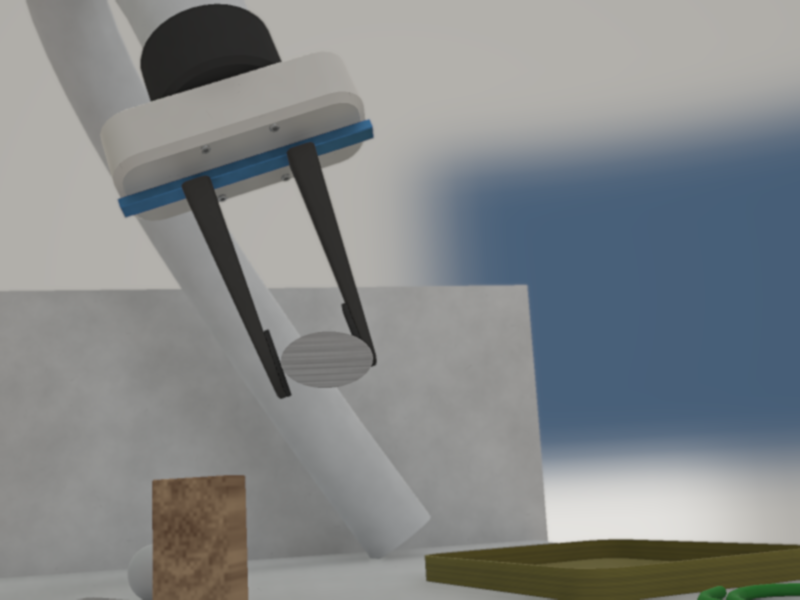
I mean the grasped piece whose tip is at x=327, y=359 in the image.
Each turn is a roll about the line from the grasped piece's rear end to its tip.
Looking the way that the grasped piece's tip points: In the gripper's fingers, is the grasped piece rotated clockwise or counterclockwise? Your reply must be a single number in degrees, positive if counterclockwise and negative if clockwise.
17.2
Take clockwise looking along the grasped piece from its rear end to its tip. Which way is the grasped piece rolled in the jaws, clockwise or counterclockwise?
counterclockwise
